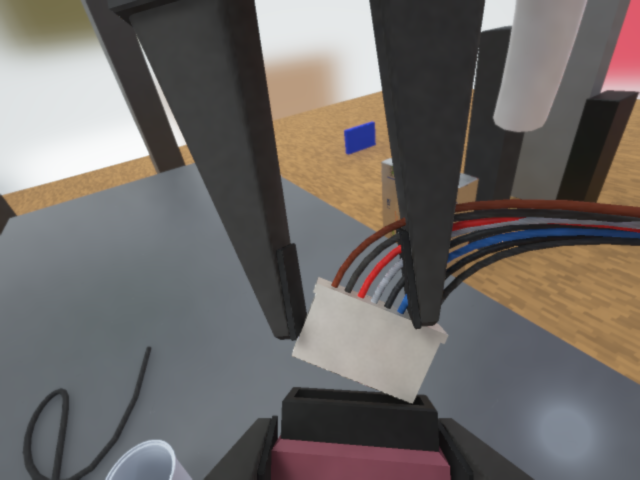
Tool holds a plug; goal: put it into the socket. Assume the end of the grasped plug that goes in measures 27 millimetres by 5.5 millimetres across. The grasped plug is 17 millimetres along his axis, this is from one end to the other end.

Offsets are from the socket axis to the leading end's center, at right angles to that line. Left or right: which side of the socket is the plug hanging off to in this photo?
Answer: left
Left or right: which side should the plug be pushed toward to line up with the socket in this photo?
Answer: right
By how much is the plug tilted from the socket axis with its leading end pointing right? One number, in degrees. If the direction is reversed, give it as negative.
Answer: -21.7
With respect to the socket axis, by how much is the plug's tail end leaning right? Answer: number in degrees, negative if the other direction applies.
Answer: +21.7
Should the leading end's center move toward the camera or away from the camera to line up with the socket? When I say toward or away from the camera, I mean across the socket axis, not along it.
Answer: Away
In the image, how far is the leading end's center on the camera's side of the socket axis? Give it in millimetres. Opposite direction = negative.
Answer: +2
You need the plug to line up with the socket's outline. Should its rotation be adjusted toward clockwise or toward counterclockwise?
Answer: It should be adjusted toward clockwise.
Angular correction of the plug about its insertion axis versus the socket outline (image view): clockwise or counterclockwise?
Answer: clockwise
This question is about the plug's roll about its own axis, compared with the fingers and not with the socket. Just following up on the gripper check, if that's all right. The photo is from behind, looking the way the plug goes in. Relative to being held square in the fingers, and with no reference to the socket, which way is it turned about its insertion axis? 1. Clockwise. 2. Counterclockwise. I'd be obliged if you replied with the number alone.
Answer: 2
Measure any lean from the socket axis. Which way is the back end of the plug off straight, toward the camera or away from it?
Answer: Toward the camera, by 14.6°.
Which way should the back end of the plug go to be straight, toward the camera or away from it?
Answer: Away from the camera, by 14.6°.
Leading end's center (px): (351, 373)
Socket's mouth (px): (357, 396)
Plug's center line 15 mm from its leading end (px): (377, 311)
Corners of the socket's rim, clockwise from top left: (298, 389), (419, 396), (424, 405), (293, 397)
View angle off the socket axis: 73.9°
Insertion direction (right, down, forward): [-0.02, 0.98, -0.17]
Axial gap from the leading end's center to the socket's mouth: 5 mm
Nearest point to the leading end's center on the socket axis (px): (357, 371)
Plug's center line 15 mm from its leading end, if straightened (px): (351, 303)
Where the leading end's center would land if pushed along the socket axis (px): (350, 399)
